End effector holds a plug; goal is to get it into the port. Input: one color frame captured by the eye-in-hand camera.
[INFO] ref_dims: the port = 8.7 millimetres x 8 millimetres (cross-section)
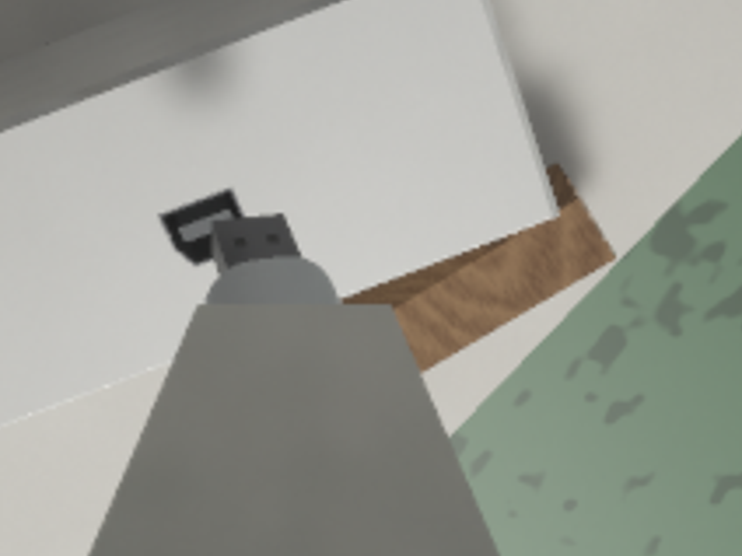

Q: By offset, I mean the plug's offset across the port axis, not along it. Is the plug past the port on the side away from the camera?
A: No

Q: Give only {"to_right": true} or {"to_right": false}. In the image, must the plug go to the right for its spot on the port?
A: {"to_right": false}

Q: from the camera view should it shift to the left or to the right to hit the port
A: to the left

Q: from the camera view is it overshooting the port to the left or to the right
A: to the right

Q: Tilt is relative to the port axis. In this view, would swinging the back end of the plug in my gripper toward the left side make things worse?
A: No

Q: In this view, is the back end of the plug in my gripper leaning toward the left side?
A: No

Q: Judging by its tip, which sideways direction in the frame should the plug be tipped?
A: Right

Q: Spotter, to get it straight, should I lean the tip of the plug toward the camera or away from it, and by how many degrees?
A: Toward the camera, 3.9°

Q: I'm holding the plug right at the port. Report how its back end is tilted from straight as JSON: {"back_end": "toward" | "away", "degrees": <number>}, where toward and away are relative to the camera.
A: {"back_end": "toward", "degrees": 3.9}

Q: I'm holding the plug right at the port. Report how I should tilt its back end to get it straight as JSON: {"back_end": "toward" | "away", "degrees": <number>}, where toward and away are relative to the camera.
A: {"back_end": "away", "degrees": 3.9}

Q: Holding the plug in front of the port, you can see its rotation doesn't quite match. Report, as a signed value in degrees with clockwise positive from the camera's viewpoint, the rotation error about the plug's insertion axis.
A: +19.5 degrees
